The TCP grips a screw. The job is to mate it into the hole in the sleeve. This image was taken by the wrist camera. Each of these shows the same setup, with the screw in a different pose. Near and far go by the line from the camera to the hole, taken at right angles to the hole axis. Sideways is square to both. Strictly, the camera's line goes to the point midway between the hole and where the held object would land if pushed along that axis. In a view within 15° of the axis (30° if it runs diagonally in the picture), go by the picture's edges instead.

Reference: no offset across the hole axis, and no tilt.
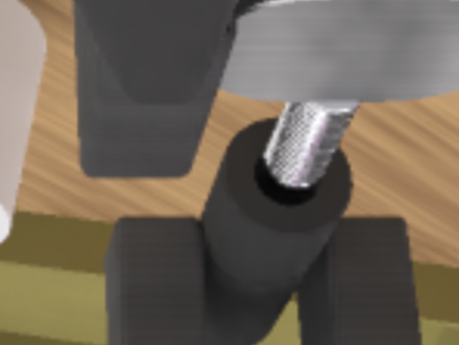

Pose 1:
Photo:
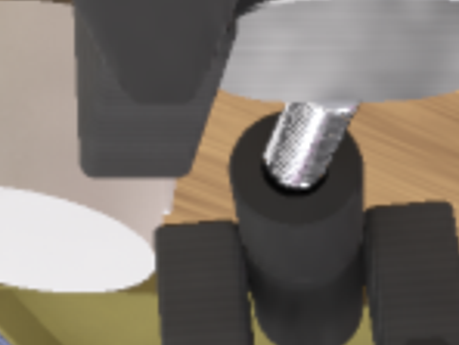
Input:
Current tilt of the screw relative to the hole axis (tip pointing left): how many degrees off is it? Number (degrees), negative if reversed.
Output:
13
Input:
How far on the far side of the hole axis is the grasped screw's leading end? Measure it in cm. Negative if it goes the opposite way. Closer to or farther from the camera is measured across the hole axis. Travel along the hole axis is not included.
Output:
-0.03
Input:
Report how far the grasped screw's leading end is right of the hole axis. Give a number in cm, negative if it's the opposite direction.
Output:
0.00
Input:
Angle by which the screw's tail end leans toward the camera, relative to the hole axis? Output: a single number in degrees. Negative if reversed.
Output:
2
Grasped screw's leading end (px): (294, 160)
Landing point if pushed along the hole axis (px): (295, 169)
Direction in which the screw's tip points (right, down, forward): [0.00, 0.47, 0.88]

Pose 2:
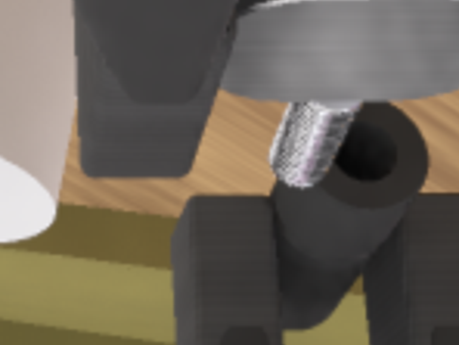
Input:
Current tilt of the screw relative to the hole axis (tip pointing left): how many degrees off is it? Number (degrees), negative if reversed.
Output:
0
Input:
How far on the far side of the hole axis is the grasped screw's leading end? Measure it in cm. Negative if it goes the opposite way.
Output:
-0.59
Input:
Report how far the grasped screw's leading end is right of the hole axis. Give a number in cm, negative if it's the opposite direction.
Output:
-0.52
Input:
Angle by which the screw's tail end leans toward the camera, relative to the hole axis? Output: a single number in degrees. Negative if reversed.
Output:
0
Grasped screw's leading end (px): (298, 160)
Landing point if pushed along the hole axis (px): (292, 172)
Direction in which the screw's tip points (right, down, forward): [0.01, 0.47, 0.88]

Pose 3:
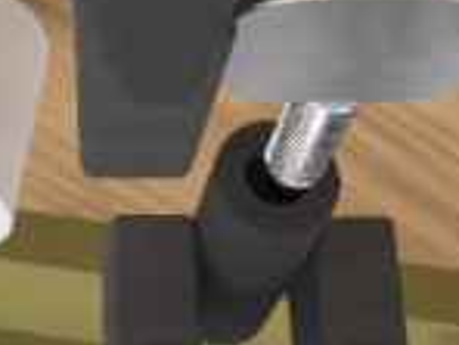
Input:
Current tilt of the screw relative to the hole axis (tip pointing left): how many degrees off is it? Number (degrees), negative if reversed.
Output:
0
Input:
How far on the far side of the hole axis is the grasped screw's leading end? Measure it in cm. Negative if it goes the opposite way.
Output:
-0.17
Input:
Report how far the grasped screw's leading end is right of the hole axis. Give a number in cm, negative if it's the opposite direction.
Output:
0.09
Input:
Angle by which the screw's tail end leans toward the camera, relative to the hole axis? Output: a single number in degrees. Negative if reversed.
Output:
0
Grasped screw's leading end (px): (294, 160)
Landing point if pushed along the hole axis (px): (279, 192)
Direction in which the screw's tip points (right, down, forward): [0.00, 0.47, 0.88]

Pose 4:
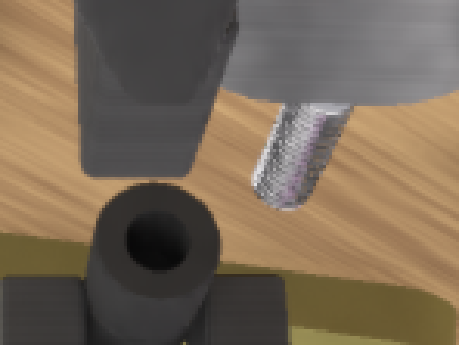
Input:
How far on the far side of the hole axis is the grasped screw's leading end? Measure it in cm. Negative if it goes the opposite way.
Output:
0.66
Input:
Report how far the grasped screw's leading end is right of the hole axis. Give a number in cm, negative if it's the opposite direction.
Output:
0.91
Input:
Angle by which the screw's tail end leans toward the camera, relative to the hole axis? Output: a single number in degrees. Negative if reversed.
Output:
-9
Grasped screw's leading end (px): (281, 185)
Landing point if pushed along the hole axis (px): (262, 221)
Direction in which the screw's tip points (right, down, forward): [-0.06, 0.58, 0.81]

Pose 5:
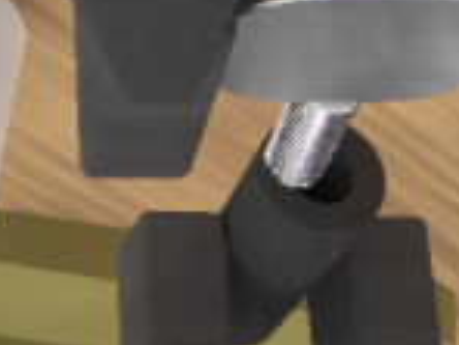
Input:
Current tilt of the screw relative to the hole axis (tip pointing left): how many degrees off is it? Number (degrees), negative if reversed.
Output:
-4
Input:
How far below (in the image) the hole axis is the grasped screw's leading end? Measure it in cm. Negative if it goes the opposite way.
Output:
-0.01
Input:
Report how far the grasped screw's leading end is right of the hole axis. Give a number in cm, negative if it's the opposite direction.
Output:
-0.35
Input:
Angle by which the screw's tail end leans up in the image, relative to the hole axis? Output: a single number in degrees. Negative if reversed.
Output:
0
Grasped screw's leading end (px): (294, 160)
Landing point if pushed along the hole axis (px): (287, 171)
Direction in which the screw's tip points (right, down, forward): [0.00, 0.47, 0.88]

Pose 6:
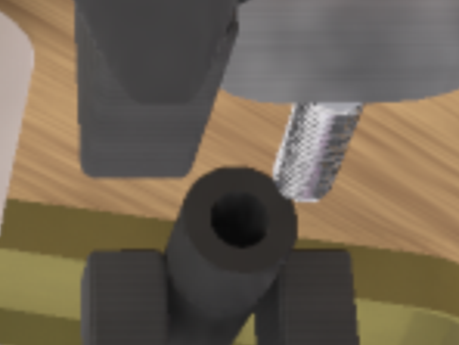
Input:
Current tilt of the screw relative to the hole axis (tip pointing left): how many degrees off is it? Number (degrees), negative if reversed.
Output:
-5
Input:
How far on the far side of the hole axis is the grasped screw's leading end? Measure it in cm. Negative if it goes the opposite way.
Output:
-0.15
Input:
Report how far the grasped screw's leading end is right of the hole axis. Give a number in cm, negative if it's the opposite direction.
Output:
0.36
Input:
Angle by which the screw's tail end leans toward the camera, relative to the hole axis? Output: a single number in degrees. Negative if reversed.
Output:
-5
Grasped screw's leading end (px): (302, 176)
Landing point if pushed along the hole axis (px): (263, 246)
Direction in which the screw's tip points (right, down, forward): [0.02, 0.54, 0.84]

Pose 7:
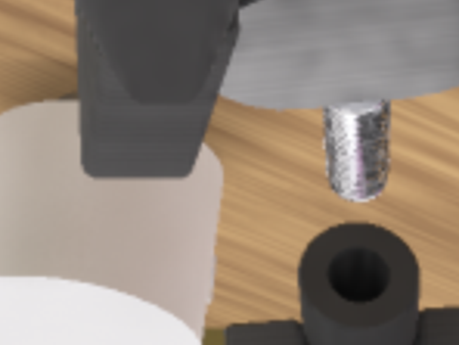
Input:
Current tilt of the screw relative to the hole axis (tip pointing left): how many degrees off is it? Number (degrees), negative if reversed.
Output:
0
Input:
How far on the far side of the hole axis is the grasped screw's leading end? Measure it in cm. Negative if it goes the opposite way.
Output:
0.00
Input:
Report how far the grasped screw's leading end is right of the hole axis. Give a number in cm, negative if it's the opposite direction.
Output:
0.00
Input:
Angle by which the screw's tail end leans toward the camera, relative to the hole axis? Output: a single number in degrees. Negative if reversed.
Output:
0
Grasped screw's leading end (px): (357, 175)
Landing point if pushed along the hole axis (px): (358, 274)
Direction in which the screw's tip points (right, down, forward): [0.22, 0.53, 0.82]
